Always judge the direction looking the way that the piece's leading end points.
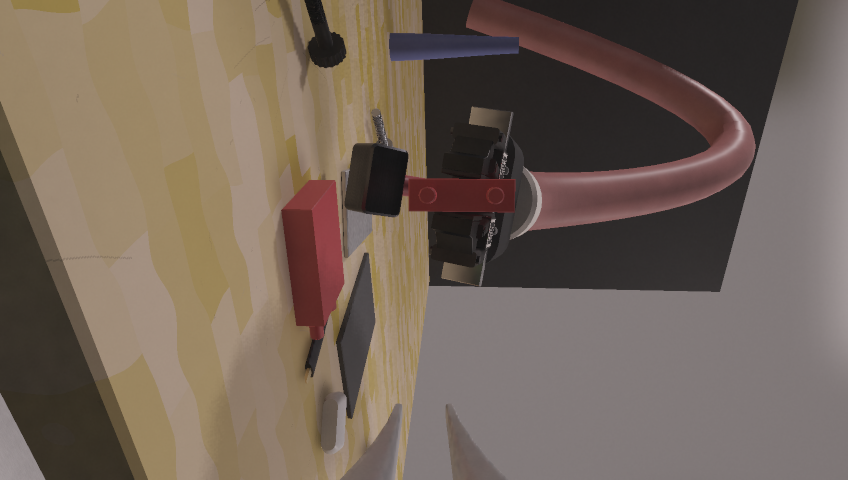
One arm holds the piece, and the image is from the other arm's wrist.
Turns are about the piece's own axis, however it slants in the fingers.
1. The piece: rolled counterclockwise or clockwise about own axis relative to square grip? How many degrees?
10° clockwise

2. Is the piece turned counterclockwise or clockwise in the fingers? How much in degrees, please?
10° clockwise
